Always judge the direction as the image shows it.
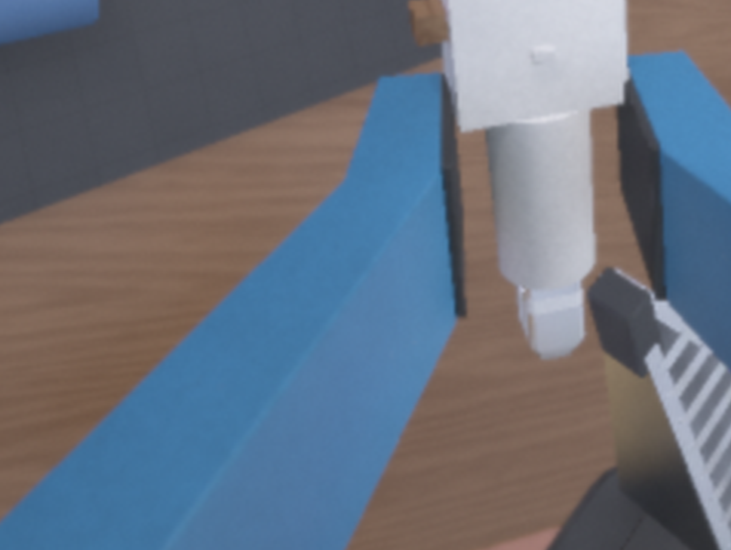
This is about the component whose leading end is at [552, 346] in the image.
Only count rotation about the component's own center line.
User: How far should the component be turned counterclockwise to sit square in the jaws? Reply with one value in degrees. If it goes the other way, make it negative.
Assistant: -10
